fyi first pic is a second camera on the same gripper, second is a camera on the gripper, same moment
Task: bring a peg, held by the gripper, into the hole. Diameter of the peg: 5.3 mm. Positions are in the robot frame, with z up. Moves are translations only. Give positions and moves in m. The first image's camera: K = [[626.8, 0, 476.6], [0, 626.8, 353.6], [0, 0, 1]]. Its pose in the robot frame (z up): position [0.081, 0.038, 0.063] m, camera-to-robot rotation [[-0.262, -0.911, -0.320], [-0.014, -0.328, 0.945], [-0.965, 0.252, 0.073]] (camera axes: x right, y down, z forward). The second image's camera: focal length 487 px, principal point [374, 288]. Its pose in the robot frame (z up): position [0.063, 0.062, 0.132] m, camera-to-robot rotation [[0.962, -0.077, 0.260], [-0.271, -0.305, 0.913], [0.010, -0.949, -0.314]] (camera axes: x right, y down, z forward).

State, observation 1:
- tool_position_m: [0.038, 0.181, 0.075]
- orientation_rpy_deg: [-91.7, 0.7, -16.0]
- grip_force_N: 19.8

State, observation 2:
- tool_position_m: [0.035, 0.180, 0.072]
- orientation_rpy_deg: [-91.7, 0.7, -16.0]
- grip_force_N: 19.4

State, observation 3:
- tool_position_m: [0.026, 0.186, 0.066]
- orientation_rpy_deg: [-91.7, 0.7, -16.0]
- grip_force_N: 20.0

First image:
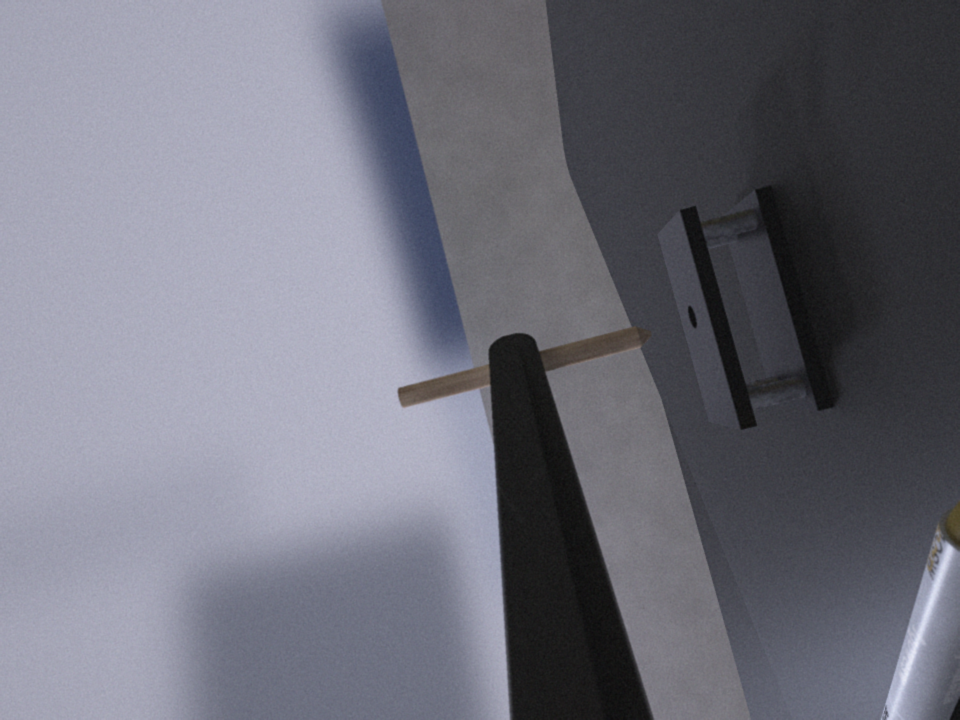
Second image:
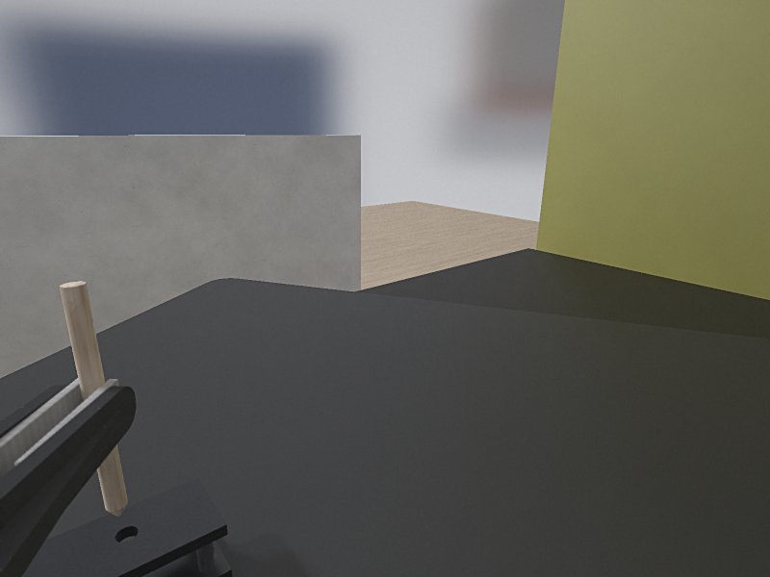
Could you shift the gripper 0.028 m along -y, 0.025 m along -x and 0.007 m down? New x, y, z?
[0.001, 0.158, 0.059]
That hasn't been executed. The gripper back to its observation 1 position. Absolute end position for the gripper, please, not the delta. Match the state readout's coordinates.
[0.038, 0.181, 0.075]
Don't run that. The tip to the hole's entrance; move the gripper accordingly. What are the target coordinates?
[0.025, 0.192, 0.054]
